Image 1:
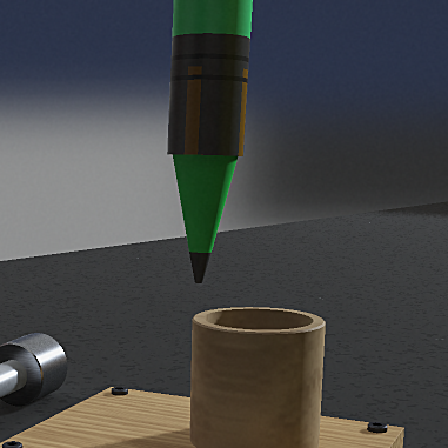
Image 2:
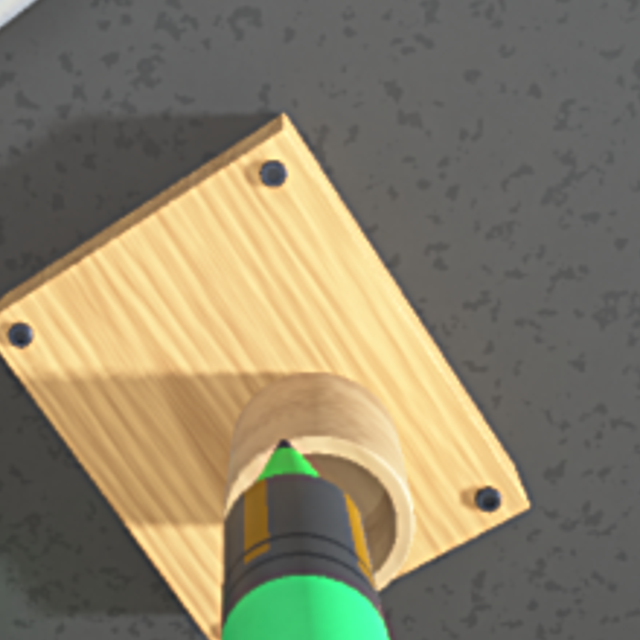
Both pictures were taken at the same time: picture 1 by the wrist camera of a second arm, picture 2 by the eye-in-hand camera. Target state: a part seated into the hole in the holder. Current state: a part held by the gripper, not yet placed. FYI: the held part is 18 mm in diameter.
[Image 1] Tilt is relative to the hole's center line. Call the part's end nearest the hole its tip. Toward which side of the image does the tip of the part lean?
Left
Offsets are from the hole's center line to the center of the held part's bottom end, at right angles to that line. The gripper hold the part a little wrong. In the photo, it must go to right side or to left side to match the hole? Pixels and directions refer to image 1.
Right side
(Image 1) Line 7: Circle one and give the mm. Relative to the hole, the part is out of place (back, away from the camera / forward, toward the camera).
Back, away from the camera, 10.2 mm
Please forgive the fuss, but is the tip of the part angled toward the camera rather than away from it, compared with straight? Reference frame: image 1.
Yes
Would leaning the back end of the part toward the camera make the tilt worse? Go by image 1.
No
